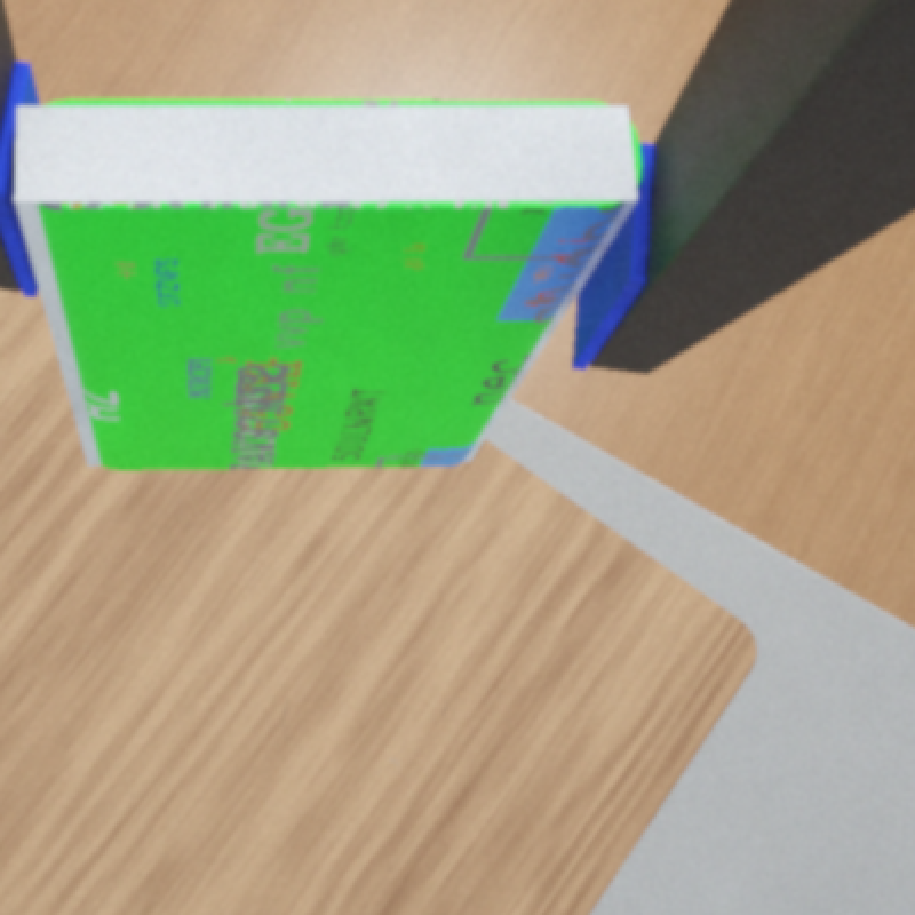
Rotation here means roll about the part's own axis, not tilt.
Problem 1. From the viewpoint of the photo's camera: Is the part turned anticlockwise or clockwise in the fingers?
Anticlockwise
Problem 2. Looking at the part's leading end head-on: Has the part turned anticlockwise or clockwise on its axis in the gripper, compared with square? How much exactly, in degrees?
9° clockwise
